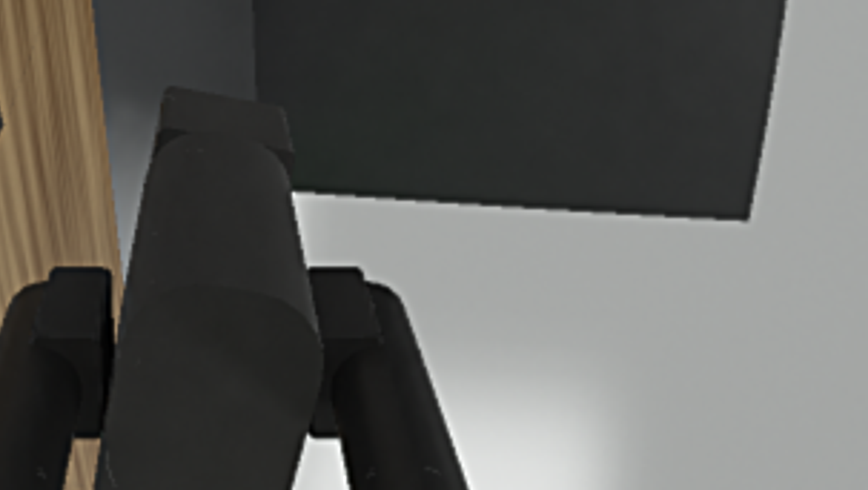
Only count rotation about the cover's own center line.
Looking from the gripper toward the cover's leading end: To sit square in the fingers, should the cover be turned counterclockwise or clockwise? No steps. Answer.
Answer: counterclockwise

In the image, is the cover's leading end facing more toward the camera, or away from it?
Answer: away
